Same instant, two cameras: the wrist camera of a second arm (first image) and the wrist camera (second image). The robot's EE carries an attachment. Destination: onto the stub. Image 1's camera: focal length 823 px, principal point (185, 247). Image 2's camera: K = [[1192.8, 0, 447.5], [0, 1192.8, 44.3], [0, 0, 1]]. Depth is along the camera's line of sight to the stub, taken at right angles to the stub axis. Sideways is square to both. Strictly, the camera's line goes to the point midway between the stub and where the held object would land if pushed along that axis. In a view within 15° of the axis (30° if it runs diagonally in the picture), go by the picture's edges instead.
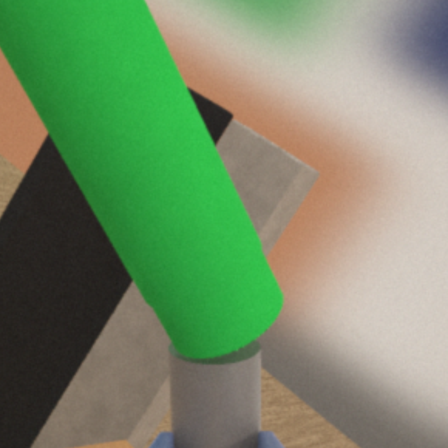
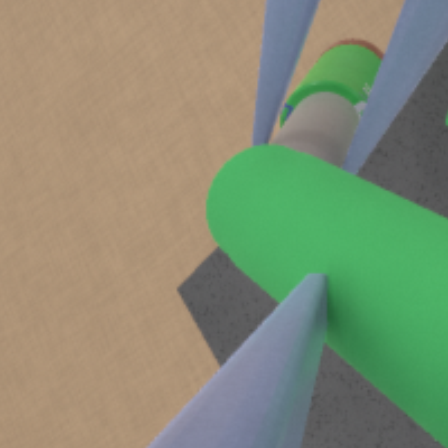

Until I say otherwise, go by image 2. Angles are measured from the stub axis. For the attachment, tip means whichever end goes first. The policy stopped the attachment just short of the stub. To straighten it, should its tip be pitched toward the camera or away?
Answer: Its tip should be pitched toward the camera.

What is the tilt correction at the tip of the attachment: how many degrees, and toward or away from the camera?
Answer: 17.0° toward the camera

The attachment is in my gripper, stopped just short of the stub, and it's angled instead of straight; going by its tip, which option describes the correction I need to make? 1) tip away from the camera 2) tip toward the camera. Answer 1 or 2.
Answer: 2

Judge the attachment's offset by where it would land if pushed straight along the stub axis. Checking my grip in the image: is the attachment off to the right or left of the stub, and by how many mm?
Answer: Left, 2 mm

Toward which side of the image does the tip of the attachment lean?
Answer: Left

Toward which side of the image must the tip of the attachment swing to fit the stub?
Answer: Right
